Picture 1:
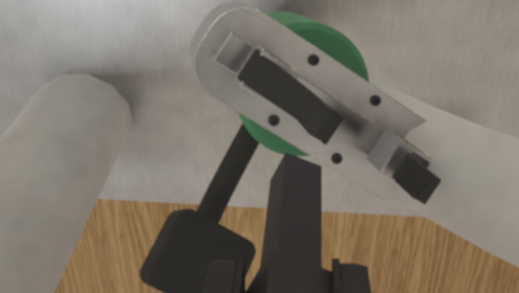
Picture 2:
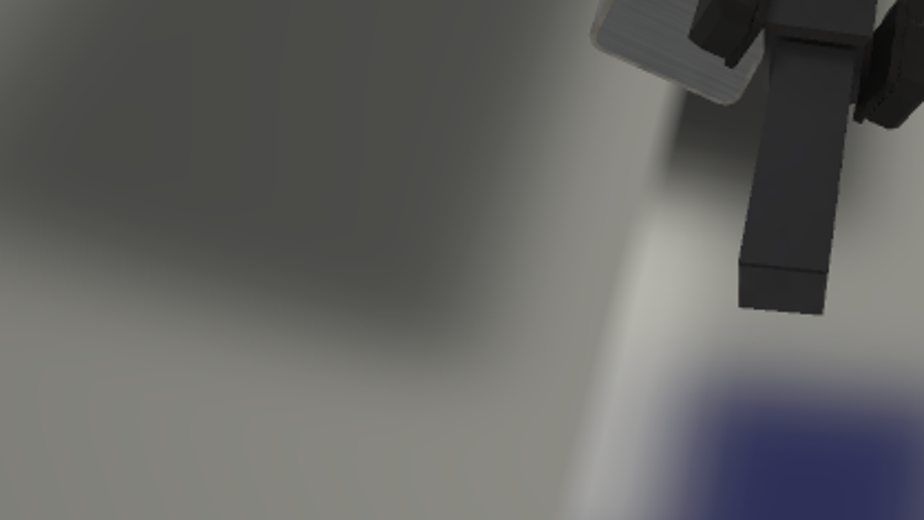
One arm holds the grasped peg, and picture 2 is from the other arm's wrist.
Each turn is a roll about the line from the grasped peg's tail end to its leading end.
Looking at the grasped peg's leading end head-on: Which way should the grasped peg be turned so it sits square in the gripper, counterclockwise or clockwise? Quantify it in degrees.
23° clockwise
